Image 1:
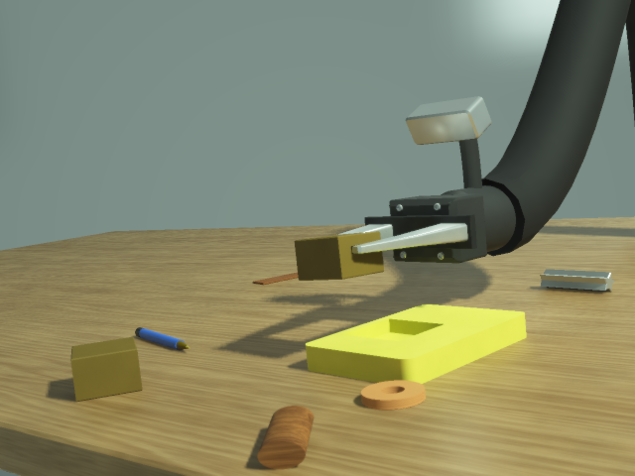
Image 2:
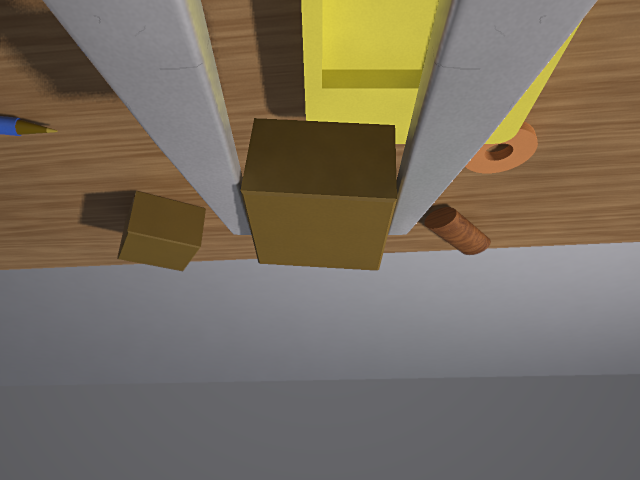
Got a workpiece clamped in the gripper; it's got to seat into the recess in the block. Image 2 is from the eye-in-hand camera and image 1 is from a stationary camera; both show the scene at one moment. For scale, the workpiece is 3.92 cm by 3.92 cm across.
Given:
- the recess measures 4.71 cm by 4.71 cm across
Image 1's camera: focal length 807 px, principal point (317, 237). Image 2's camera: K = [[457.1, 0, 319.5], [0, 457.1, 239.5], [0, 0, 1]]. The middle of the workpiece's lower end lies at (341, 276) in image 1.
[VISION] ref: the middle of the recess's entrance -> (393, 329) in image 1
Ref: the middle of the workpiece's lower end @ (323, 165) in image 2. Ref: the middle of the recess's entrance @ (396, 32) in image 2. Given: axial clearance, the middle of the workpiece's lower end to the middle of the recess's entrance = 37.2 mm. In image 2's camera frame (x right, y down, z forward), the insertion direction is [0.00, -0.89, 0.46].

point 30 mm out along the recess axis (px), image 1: (389, 283)
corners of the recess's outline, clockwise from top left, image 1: (341, 334), (388, 318), (444, 324), (398, 341)
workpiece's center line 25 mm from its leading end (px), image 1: (337, 237)
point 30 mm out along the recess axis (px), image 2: (405, 104)
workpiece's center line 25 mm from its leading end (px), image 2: (318, 232)
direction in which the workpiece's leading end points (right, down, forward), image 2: [0.06, -0.86, 0.51]
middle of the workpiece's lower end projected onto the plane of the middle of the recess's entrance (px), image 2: (323, 79)
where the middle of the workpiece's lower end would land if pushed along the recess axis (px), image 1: (347, 332)
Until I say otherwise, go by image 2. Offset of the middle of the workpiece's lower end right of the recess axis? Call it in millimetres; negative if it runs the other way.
-25.2
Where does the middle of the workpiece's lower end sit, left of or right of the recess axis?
left
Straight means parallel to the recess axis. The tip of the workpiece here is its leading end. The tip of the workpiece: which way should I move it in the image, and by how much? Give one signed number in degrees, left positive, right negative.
3°
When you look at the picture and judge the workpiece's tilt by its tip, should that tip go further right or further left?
The tip should go further left.
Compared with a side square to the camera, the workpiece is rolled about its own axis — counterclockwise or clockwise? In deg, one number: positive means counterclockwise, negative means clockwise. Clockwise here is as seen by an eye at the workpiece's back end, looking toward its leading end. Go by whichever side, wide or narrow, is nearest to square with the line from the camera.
2
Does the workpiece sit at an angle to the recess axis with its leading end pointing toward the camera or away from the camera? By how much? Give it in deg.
away, 4°
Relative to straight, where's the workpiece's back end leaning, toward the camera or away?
It's leaning toward the camera.
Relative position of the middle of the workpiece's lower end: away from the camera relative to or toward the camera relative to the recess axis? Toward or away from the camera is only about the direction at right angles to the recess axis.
away
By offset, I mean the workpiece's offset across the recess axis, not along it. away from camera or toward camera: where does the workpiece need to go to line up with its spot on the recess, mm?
toward camera, 16.3 mm
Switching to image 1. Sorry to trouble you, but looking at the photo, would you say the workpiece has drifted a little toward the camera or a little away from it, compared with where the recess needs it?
away
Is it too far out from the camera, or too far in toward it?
Too far out from the camera, 1.5 mm.
